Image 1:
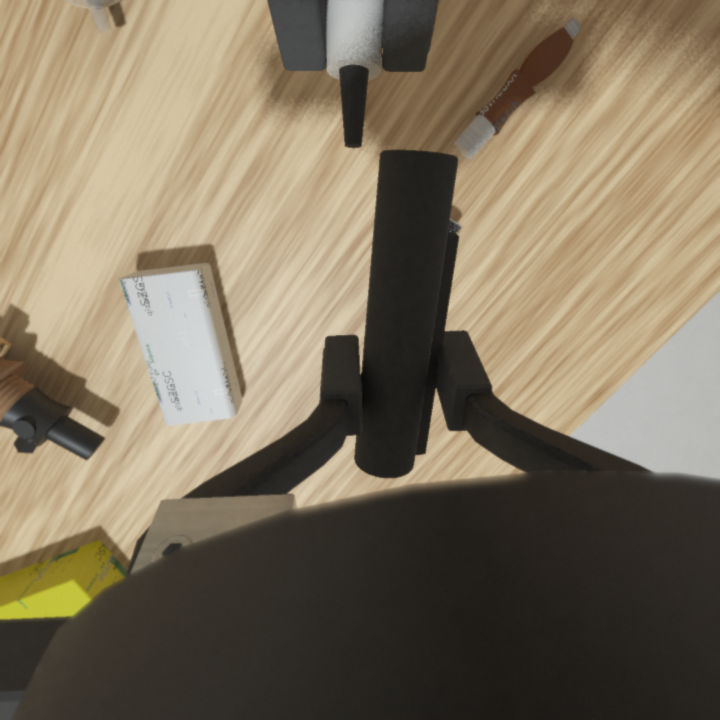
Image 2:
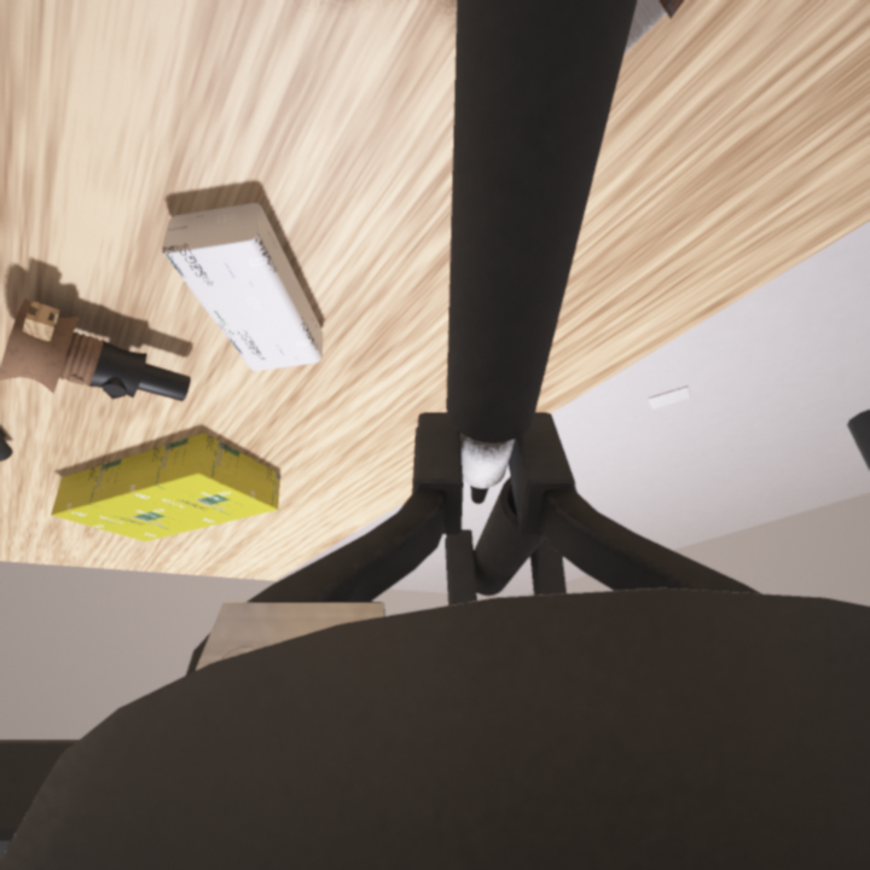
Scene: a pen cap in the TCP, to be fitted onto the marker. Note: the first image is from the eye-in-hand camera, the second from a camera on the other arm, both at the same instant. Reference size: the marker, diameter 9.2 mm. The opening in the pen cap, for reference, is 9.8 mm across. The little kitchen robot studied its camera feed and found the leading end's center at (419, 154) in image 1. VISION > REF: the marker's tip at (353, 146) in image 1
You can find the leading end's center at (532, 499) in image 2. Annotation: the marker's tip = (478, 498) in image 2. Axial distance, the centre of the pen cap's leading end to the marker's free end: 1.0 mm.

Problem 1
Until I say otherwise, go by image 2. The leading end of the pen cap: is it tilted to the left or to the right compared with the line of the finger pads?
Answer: right
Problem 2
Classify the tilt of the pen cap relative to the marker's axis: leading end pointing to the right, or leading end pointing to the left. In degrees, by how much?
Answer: right, 6°
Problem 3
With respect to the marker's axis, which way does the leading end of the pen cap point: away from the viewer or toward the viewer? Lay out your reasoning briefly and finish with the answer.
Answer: Leading end at (532, 499)
50 mm back along its center line: (491, 567)
If it were straight, that would be at (504, 591)
The difference has a component of 19.4 px away from the viewer
At about 3.49 px/mm, that's 19.4 / 3.49 = 5.6 mm
Its tail end leans asin(5.6 / 50) = 6° that way, so its leading end points toward the viewer
Answer: toward
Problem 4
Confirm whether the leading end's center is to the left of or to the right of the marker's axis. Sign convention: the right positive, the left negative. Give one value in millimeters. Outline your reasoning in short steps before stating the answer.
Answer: Leading end at (532, 499), marker at (478, 498)
Gap along the axis ≈ 1.0 mm
Pushed straight on, it lands at (533, 496)
Its miss has a component of 53.6 px to the right
Scale that way ≈ 5.32 px/mm
Offset = 53.6 / 5.32 = 10.1 mm
Answer: 10.1
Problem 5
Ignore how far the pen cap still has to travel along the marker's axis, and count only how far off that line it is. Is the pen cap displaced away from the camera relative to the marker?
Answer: Yes
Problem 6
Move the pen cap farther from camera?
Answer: No
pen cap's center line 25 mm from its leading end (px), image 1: (401, 307)
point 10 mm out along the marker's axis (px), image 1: (352, 212)
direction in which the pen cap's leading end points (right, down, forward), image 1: [0.08, -0.93, -0.36]
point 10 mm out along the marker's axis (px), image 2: (474, 522)
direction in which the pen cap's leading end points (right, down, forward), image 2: [0.06, -0.48, -0.87]
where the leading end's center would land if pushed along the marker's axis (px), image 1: (419, 147)
